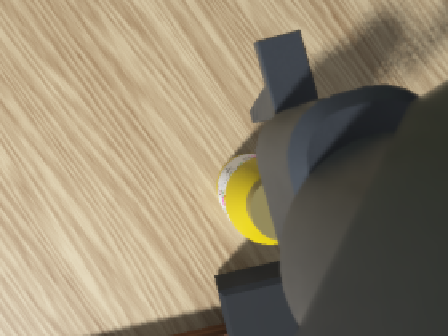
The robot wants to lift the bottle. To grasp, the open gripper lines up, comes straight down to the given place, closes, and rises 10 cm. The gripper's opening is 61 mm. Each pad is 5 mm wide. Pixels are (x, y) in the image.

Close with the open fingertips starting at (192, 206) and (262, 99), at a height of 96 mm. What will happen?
The fingers miss it, and close on air.
